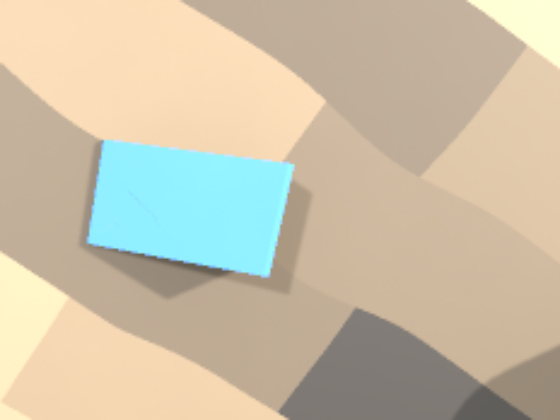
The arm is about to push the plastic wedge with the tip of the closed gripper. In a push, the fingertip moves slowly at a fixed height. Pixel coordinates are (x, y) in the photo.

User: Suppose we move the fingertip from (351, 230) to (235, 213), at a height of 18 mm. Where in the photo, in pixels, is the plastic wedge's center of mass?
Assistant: (204, 208)

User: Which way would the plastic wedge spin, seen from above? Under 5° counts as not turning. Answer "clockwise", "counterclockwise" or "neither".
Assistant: neither
